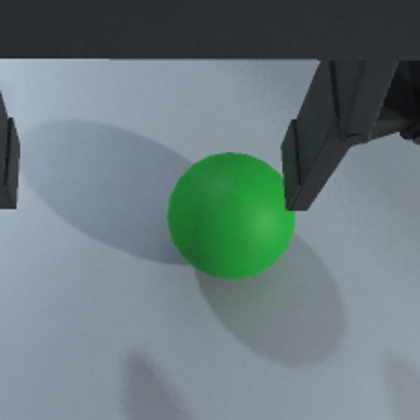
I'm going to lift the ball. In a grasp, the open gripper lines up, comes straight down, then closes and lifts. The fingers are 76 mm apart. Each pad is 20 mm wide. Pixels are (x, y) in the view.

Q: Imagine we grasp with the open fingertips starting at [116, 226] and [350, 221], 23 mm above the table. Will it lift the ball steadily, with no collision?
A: Yes.
